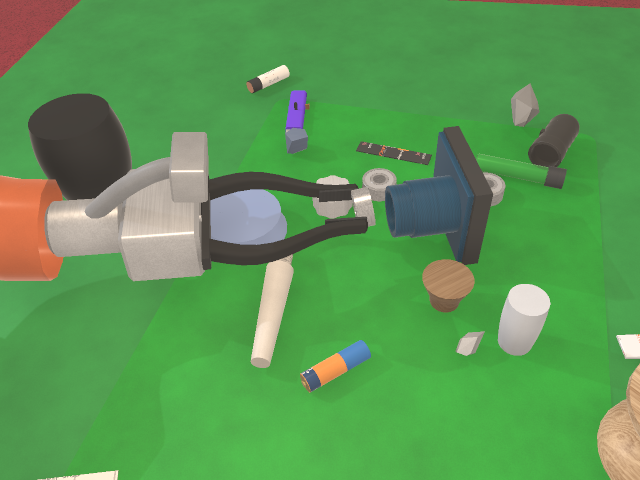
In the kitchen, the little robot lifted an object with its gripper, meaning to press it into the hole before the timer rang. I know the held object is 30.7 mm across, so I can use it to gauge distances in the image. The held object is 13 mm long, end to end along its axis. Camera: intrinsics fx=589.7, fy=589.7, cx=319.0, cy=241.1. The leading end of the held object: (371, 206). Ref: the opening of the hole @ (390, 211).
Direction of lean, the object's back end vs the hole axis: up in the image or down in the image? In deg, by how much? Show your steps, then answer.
Leading end at (371, 206)
10 mm back along its center line: (358, 208)
If it were straight, that would be at (358, 207)
The difference has a component of 1.1 px down in the image
At about 1.27 px/mm, that's 1.1 / 1.27 = 0.9 mm
Its back end leans asin(0.9 / 10) = 5° that way, so its leading end points up in the image
Answer: Down, 5°
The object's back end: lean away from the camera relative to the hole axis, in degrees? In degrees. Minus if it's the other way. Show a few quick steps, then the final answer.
If it were straight, the object would be seen about 81° from end-on
It's seen about 86° from end-on
Its back end leans 86 - 81 = 5° farther from the camera, so its leading end points closer to the camera
Answer: +5
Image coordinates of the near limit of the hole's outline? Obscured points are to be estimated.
(394, 211)
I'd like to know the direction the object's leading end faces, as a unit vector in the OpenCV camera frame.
[0.98, -0.21, -0.02]
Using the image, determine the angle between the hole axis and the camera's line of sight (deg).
79°
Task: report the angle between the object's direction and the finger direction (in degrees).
11°
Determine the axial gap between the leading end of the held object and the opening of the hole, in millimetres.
13.6 mm
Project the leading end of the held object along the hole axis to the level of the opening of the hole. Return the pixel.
(388, 203)
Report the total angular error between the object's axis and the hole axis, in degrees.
7°
